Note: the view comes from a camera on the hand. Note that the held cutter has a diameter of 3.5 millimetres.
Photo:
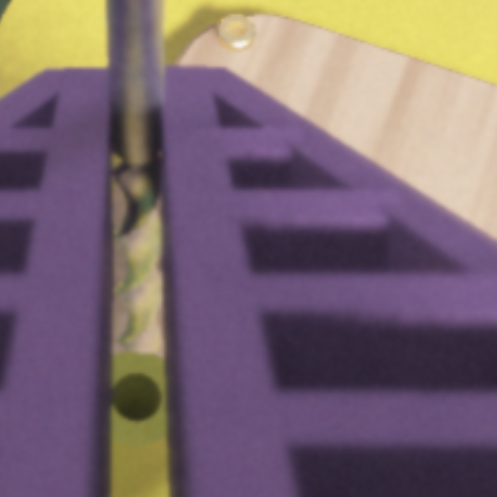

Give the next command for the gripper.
It's lined up and straight, so push it straight in.
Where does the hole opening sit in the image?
[136, 397]
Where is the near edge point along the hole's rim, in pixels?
[136, 421]
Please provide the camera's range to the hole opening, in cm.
14.9 cm
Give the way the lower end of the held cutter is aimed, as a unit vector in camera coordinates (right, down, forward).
[0.04, 0.64, 0.77]
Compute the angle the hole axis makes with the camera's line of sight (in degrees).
22.6
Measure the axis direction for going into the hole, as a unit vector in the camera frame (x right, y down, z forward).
[0.04, 0.64, 0.76]
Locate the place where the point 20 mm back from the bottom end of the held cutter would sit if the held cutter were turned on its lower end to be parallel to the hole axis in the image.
[136, 222]
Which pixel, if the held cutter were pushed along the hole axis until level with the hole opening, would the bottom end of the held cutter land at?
[138, 402]
